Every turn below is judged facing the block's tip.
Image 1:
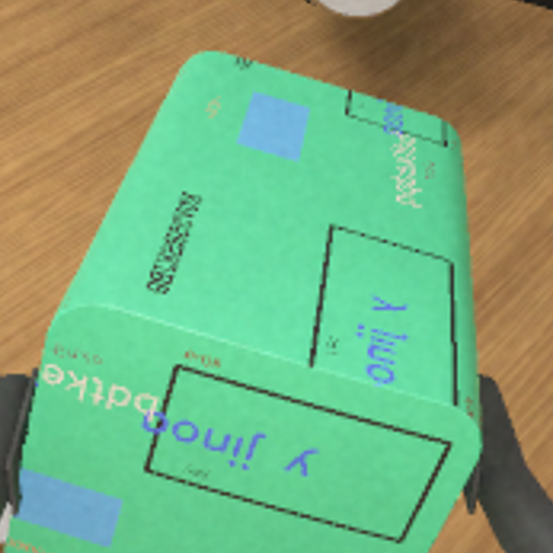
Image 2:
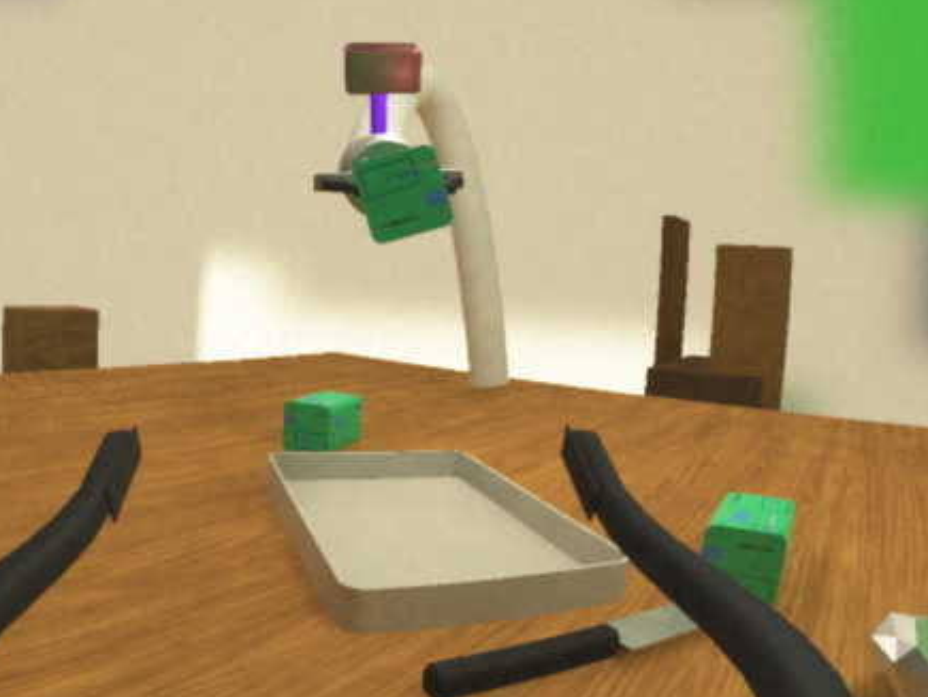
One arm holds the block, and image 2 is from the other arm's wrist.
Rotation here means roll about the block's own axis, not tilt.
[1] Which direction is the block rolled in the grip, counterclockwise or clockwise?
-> counterclockwise
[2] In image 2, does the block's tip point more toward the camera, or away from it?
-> toward
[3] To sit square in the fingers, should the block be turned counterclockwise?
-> no
